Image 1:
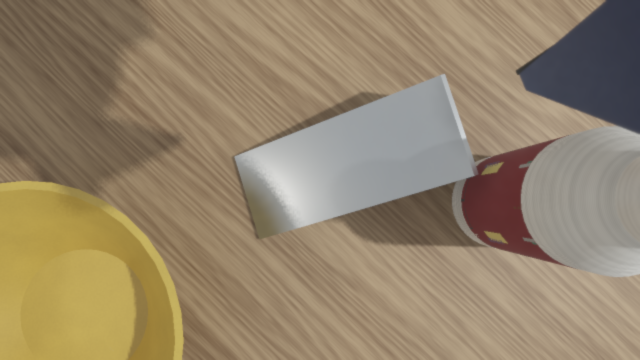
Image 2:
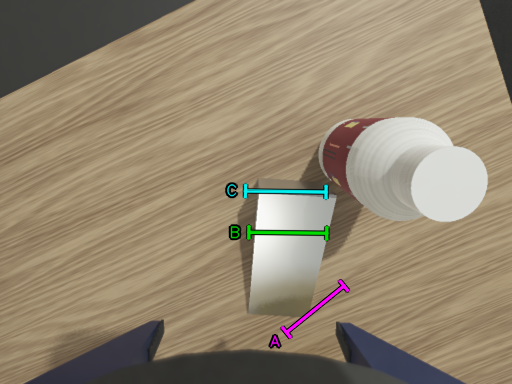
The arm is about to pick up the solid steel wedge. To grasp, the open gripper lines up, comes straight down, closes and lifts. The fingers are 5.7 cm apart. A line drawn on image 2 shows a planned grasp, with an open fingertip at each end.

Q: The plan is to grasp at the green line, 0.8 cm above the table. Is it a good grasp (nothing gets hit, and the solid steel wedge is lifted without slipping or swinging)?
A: Yes.

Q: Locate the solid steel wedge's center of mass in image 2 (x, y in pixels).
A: [287, 236]
